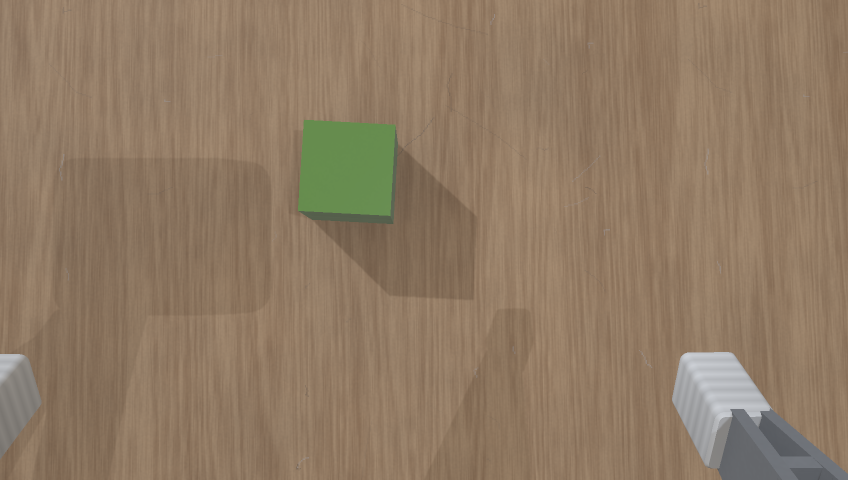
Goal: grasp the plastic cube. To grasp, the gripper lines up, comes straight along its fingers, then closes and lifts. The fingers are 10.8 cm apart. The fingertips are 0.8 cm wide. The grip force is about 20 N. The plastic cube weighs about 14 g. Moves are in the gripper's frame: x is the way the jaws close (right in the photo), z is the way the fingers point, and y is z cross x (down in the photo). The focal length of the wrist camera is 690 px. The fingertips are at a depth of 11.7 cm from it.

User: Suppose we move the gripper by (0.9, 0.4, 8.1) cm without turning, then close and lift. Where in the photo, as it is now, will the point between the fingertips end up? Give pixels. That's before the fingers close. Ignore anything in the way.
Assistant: (411, 207)

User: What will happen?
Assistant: A finger catches its edge, and pushes it aside.

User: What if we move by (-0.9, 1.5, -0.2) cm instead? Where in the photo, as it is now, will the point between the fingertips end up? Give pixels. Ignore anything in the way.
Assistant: (309, 453)

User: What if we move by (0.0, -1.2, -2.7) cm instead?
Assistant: (337, 434)

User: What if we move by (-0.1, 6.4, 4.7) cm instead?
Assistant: (377, 460)

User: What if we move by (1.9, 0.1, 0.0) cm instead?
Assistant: (470, 384)

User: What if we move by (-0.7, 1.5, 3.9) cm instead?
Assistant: (343, 326)

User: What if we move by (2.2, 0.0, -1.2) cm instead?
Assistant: (494, 423)

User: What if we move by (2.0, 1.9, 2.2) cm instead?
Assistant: (466, 387)
